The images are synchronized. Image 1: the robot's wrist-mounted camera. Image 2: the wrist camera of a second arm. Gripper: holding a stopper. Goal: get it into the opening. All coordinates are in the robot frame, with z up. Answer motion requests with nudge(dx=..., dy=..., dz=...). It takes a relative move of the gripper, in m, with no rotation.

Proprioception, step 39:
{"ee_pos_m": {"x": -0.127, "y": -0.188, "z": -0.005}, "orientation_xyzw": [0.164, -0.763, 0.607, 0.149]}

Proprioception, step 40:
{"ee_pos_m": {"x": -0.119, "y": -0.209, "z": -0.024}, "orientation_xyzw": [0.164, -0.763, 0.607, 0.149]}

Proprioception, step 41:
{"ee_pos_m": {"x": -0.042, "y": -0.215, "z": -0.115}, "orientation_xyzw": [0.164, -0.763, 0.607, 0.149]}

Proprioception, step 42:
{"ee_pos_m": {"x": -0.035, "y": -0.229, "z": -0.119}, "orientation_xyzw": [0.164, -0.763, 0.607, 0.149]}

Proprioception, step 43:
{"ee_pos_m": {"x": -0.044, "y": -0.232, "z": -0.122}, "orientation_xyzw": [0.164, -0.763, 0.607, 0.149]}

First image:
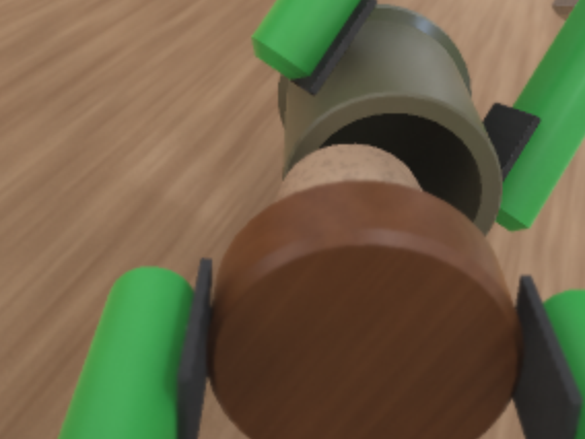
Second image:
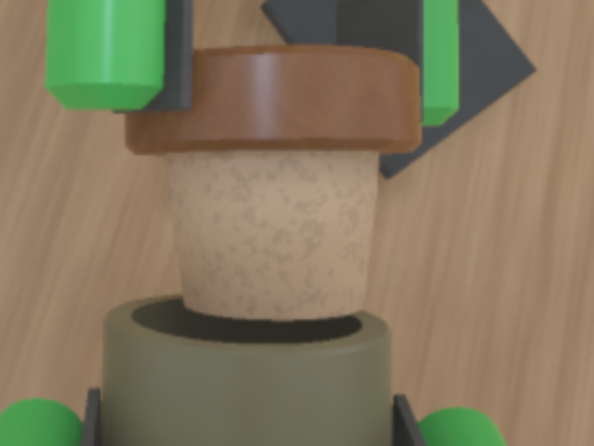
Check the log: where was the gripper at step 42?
{"x": -0.035, "y": -0.229, "z": -0.119}

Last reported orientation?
[0.164, -0.763, 0.607, 0.149]

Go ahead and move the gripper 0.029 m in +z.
nudge(dx=0.000, dy=0.000, dz=0.029)
